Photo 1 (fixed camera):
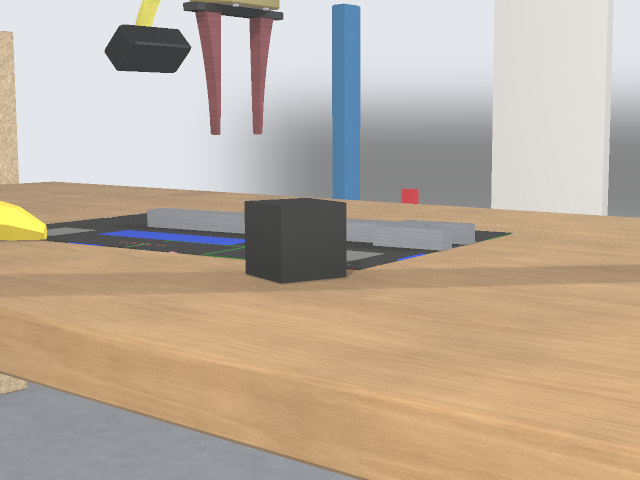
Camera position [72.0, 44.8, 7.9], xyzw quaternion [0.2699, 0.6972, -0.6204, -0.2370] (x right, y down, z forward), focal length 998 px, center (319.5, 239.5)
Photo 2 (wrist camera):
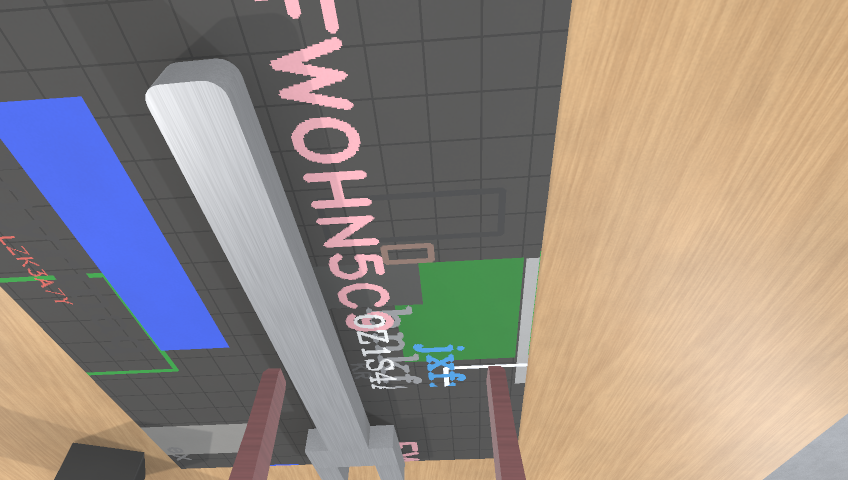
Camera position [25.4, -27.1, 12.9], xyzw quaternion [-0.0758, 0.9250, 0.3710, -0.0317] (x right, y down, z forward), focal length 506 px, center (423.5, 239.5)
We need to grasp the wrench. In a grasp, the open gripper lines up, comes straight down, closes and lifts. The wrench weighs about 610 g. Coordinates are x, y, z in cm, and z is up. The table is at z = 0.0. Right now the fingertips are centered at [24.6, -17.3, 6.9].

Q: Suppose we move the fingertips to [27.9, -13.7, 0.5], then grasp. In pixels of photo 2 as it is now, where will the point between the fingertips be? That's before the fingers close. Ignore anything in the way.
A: [289, 260]

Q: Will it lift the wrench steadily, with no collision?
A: No.

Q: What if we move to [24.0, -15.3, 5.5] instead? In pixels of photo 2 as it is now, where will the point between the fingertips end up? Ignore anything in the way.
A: [399, 371]
